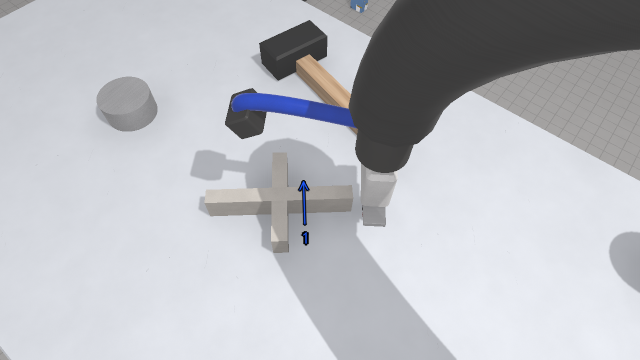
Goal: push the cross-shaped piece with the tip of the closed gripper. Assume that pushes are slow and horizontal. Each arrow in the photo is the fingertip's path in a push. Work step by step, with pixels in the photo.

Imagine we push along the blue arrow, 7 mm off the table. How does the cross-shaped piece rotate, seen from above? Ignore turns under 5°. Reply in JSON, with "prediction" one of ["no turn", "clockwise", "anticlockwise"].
Center of mass: (280, 200)
Path: (304, 224) to (303, 181)
Looking along the push, its line passes 25 mm right of the center of mass.
Pushing on the right turns it counterclockwise.
Answer: {"prediction": "anticlockwise"}
